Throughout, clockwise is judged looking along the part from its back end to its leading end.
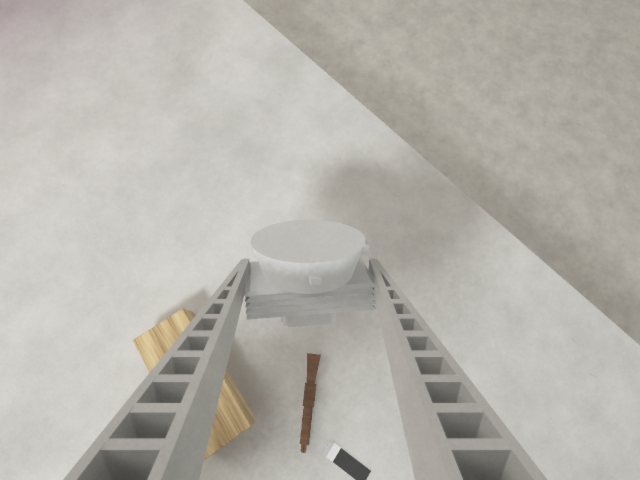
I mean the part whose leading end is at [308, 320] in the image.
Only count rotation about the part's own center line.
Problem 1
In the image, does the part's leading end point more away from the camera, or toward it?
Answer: away

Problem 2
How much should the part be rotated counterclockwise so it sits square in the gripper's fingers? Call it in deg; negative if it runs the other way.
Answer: -8

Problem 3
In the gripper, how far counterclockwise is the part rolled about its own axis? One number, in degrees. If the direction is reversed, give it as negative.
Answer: 8
